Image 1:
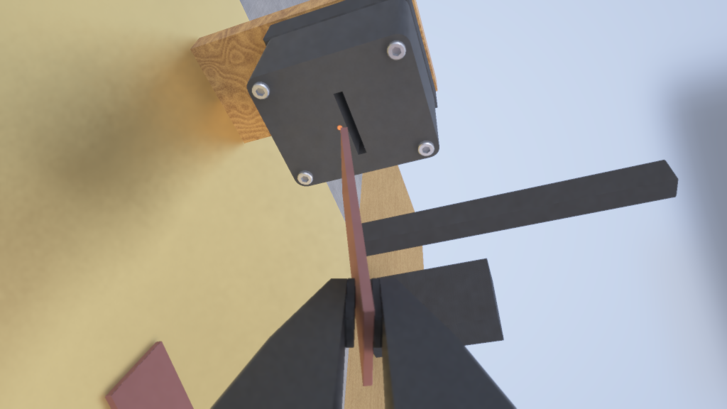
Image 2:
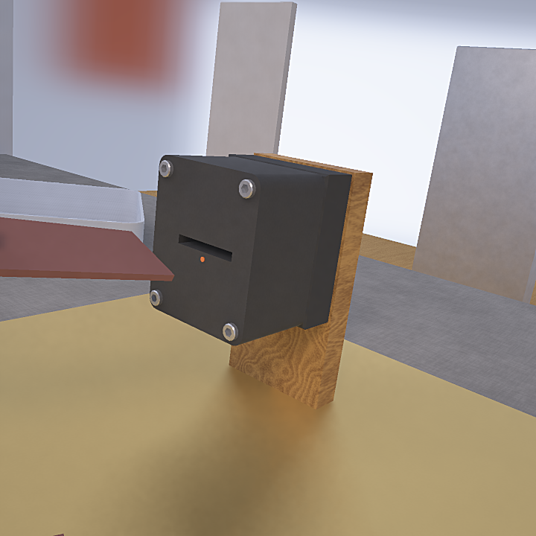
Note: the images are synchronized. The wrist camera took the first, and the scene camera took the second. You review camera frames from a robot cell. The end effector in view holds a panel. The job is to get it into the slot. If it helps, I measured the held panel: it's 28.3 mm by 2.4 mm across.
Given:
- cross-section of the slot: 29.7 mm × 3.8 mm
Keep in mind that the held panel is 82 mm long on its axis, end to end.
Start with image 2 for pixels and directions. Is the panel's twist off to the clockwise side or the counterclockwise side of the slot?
clockwise
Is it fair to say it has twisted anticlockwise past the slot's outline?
No
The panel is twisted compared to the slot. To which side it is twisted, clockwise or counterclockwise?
Clockwise
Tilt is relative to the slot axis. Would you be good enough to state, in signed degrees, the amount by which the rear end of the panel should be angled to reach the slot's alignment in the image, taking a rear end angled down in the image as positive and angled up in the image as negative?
+8.9°
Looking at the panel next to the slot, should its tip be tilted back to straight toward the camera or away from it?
Its tip should be tilted back toward the camera.
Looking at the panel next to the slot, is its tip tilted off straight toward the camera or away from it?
Its tip is tilted off away from the camera.
